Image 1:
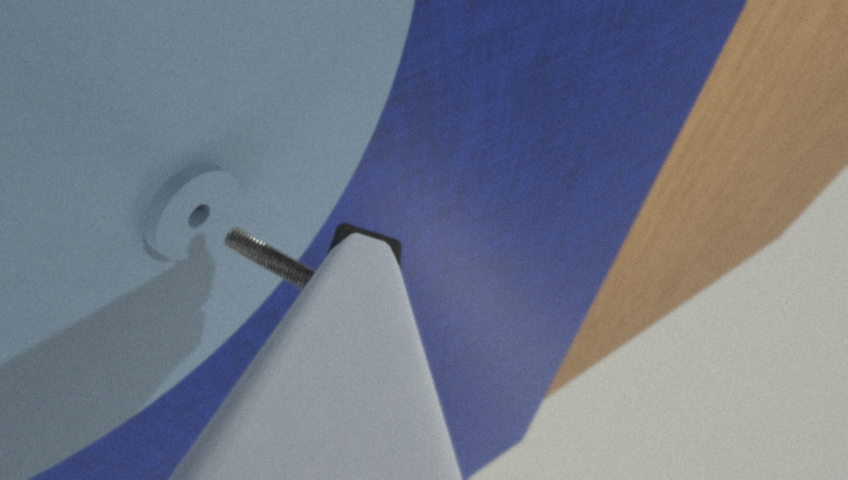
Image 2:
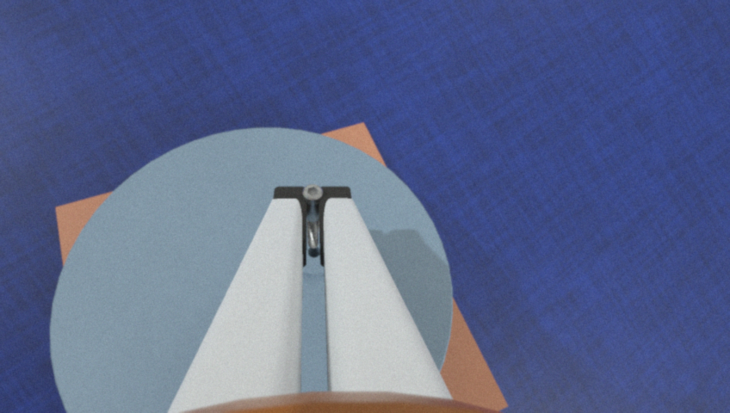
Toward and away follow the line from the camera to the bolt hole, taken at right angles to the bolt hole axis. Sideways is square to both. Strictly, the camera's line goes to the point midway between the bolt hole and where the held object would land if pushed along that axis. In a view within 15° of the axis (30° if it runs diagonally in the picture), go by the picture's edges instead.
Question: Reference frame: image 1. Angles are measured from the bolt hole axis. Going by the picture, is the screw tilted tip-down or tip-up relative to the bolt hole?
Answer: tip-down
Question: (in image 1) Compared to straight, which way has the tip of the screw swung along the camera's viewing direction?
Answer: Toward the camera
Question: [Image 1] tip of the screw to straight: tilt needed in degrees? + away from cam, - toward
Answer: +6°
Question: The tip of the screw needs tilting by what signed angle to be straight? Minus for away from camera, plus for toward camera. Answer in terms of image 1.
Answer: -6°
